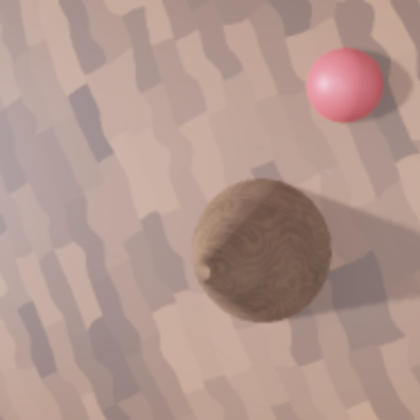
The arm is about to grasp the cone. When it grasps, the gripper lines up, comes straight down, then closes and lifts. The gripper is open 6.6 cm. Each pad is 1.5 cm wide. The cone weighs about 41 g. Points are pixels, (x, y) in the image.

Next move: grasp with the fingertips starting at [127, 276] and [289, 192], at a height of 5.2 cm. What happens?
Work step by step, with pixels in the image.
Way in: clear.
The fingers overlap it by 1.1 cm from their tips.
They meet a corner or a slope.
That's too steep for friction to hold.
Answer: It slips out as the fingers close.
